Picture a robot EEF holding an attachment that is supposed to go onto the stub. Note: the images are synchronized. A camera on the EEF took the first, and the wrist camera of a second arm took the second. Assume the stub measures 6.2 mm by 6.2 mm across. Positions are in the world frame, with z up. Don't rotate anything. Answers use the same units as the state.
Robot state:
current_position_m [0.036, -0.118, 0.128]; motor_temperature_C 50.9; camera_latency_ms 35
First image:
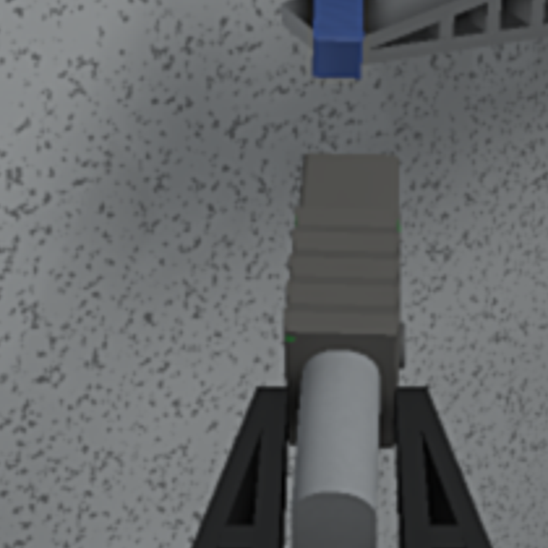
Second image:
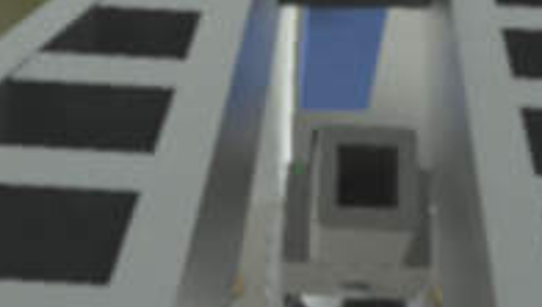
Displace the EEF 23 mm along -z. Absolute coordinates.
[0.036, -0.118, 0.105]
